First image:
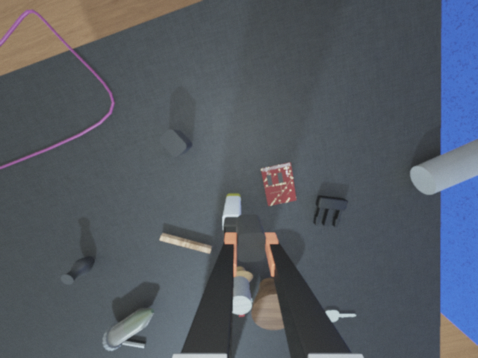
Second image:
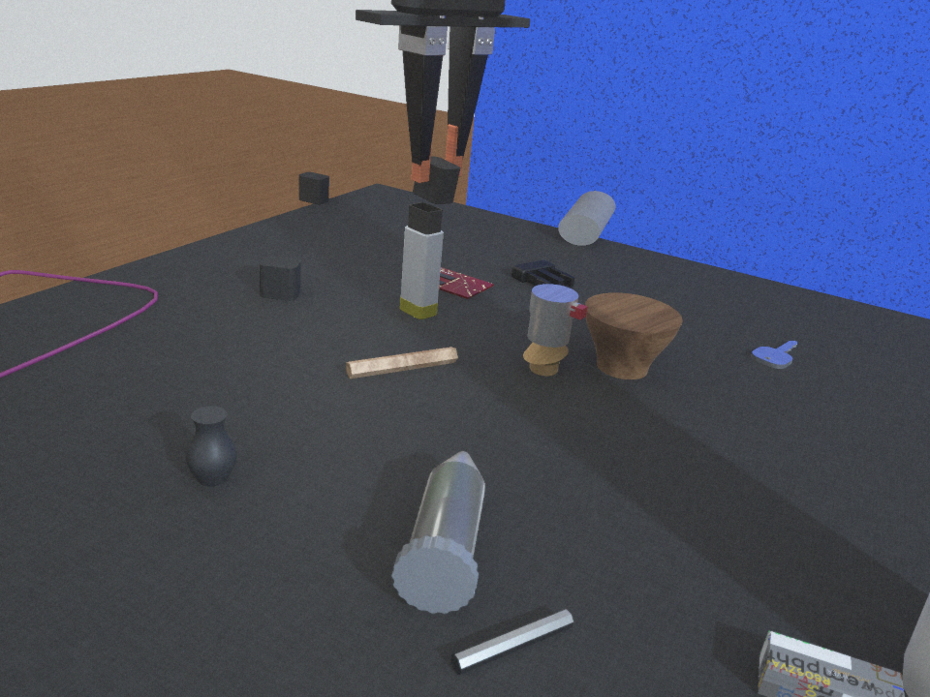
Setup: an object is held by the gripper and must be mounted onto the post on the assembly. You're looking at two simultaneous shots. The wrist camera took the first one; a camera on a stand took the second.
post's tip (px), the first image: (231, 235)
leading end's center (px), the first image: (247, 227)
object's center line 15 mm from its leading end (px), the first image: (250, 238)
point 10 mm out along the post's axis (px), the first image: (230, 242)
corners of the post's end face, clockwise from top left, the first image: (222, 225), (239, 225), (239, 245), (223, 245)
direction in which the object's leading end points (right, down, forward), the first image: [-0.08, -0.35, 0.93]
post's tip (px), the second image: (425, 207)
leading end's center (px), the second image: (432, 197)
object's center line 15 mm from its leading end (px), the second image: (436, 176)
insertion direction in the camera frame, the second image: [-0.09, 0.89, 0.44]
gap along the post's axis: 2 mm
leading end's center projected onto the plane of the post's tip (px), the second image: (432, 200)
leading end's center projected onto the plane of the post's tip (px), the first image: (247, 225)

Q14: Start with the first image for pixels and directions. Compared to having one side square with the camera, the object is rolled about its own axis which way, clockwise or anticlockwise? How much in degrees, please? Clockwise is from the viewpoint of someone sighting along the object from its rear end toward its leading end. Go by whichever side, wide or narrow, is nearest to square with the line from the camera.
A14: clockwise, 11 degrees

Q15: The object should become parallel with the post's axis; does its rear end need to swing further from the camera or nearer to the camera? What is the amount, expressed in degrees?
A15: nearer, 6 degrees

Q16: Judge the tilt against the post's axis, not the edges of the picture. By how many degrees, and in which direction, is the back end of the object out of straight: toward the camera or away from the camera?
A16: 6°, away from the camera

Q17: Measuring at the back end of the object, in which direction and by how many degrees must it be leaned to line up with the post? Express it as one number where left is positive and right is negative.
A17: +4°

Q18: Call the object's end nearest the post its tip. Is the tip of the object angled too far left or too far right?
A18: Too far left

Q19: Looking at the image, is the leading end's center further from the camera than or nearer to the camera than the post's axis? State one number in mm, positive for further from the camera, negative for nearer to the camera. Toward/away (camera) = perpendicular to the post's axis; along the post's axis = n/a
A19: -9

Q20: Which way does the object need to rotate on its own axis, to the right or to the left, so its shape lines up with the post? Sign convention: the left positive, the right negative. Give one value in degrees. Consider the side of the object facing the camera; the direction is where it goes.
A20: 0

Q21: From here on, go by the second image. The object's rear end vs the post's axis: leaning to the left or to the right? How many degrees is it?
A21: right, 7 degrees

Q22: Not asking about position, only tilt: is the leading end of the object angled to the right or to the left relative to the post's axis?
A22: left
